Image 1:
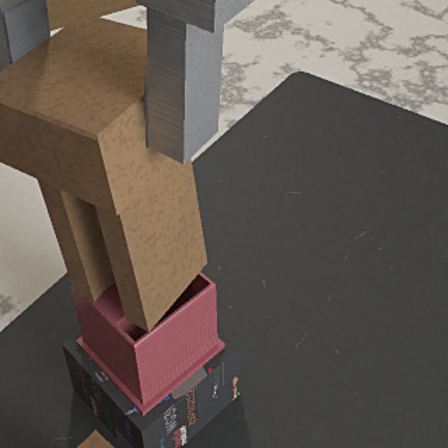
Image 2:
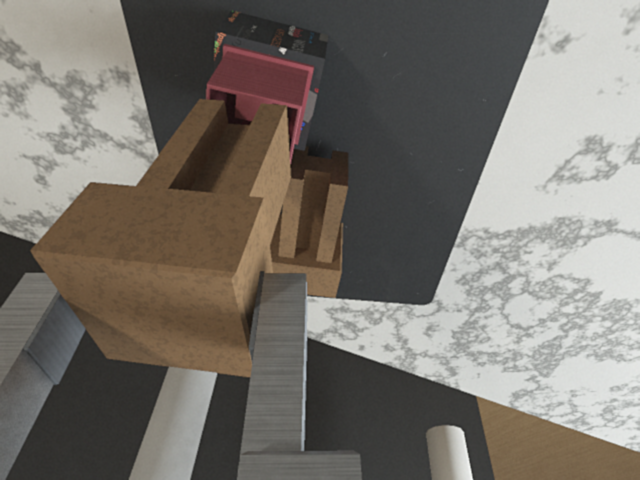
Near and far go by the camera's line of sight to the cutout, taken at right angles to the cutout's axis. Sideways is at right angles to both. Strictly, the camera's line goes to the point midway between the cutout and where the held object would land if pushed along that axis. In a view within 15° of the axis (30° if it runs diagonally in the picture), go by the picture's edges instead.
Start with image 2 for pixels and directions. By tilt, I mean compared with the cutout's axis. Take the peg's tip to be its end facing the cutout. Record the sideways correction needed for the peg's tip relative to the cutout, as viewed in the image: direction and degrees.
Left, 4°

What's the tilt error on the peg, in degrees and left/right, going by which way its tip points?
4° right

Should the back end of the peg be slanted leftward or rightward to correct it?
It should be slanted rightward.

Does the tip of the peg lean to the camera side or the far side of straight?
It leans to the camera side, by 3°.

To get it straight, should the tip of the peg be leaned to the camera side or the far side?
Lean it 3° to the far side.

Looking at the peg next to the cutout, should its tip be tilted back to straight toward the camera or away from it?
Its tip should be tilted back away from the camera.

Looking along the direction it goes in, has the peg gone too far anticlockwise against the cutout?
Yes

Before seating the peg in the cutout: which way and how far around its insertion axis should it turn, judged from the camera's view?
clockwise 12°

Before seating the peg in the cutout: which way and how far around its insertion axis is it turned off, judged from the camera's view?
counterclockwise 12°
